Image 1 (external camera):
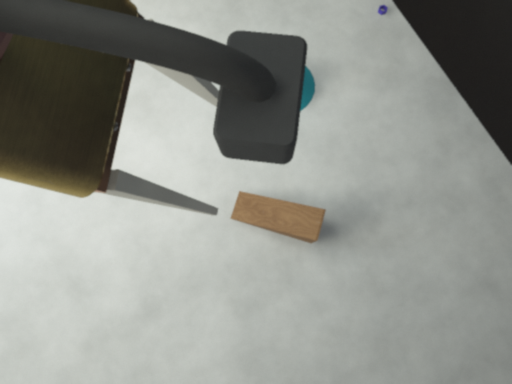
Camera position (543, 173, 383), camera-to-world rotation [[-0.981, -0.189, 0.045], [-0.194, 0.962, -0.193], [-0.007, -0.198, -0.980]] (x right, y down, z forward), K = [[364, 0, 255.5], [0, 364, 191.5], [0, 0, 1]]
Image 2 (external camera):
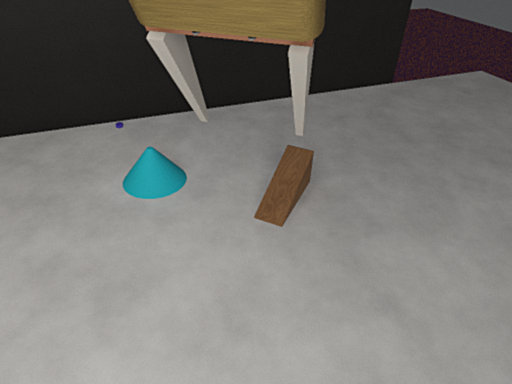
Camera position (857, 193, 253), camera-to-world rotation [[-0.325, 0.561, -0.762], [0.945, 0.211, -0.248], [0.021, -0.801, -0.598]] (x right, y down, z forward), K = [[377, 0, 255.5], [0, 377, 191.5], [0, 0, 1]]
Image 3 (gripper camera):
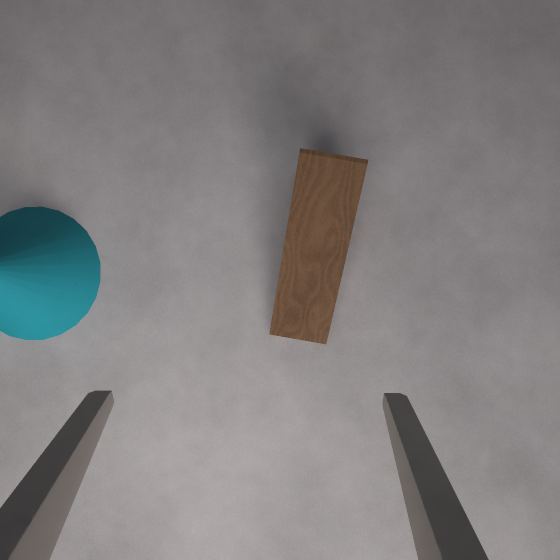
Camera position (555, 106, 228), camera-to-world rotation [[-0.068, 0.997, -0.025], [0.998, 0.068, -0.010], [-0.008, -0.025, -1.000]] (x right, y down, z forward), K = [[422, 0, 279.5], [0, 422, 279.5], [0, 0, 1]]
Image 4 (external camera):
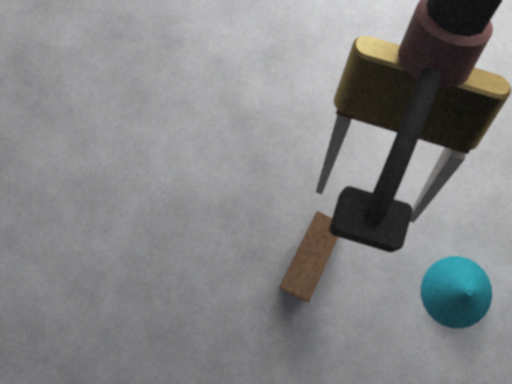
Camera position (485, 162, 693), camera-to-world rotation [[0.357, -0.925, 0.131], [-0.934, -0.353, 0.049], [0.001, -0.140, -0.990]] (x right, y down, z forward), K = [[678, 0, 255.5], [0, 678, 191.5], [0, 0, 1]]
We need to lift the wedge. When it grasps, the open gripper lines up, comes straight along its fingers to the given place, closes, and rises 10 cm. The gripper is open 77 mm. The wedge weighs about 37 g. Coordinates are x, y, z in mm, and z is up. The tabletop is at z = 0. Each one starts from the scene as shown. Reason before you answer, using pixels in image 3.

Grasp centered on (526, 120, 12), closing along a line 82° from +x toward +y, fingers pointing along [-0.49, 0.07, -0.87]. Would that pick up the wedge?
Open fingertips: (239, 222) and (386, 253)
Their height above the table: 12 mm
Way in: clear.
The fingers overlap it by 14 mm from their tips.
Width at the pads: 30 mm
Once gripped, the pads press on it head-on.
Weight: about 37 g
Center of mass: (317, 231)
The pads can hold that.
Answer: Yes.

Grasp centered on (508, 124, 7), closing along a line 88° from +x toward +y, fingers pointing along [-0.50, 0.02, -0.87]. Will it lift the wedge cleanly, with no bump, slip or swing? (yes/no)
Open fingertips: (249, 197) and (395, 213)
Their height above the table: 7 mm
Way in: clear.
The fingers overlap it by 26 mm from their tips.
Width at the pads: 31 mm
Once gripped, the pads press on it head-on.
Weight: about 37 g
Center of mass: (317, 231)
The pads can hold that.
Answer: yes

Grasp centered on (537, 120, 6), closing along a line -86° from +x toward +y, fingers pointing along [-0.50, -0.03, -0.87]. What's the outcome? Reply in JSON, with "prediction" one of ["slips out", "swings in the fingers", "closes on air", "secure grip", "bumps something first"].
Open fingertips: (238, 258) and (384, 259)
Their height above the table: 6 mm
Way in: clear.
The fingers overlap it by 16 mm from their tips.
Width at the pads: 32 mm
Once gripped, the pads press on it about 10° from head-on.
Weight: about 37 g
Center of mass: (317, 231)
The pads can hold that.
Answer: {"prediction": "secure grip"}

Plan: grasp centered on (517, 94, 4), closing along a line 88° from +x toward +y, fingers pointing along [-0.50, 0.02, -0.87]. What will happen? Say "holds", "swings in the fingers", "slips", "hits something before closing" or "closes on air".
Open fingertips: (192, 212) and (336, 227)
Their height above the table: 4 mm
Way in: a finger hits the wedge at (347, 250).
Answer: hits something before closing
